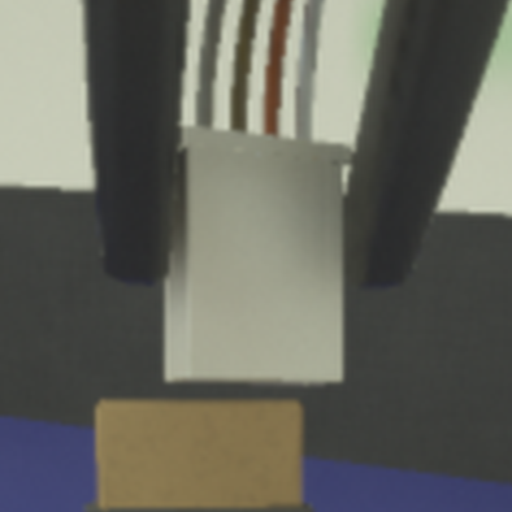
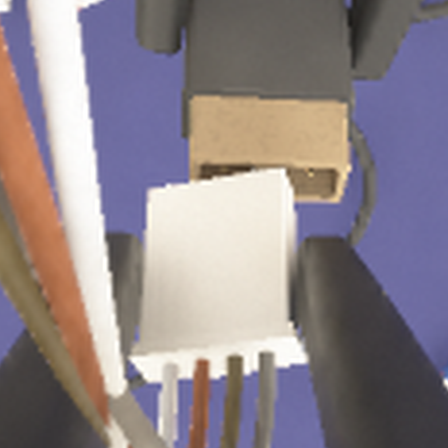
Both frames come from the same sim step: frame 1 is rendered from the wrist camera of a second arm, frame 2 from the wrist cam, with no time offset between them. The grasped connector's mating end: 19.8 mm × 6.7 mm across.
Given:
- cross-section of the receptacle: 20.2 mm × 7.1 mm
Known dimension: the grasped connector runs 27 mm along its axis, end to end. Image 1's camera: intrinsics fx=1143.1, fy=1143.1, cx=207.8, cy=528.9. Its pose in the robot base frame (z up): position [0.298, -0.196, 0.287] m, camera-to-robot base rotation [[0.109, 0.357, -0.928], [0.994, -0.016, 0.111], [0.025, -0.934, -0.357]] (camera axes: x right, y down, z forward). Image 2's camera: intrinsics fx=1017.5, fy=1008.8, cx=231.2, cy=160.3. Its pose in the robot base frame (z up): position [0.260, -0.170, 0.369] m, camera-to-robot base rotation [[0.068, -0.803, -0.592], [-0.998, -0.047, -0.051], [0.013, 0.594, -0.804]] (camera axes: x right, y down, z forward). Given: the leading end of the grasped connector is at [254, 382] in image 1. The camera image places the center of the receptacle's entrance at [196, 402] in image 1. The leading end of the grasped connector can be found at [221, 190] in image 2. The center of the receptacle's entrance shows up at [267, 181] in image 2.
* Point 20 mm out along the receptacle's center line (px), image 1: [195, 223]
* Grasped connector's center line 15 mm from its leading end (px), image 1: [254, 248]
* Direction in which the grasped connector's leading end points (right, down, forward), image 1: [0.00, 1.00, 0.10]
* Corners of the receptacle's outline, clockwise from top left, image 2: [198, 163], [341, 169], [333, 198], [196, 192]
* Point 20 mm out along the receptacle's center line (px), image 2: [270, 301]
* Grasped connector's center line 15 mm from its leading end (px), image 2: [219, 281]
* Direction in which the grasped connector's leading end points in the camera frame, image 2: [0.01, -0.79, 0.62]
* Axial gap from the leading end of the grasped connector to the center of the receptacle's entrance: 2 mm
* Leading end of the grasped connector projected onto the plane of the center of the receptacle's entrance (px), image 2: [221, 178]
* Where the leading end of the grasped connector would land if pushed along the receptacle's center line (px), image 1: [254, 402]

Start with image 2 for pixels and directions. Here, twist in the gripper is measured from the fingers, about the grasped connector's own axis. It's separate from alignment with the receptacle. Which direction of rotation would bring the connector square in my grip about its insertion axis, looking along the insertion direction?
Clockwise

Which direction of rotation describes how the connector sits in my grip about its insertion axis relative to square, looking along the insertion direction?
Counterclockwise

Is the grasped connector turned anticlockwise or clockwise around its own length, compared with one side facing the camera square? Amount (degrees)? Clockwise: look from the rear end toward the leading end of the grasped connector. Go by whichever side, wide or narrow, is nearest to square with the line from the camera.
17 deg anticlockwise

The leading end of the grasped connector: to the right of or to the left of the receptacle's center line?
Left

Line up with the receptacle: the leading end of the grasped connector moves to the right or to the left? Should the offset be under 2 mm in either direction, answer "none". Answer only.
Right

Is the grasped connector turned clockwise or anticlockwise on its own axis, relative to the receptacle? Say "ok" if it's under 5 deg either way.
Anticlockwise

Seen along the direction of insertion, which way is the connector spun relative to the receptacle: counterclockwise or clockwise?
It's spun counterclockwise.
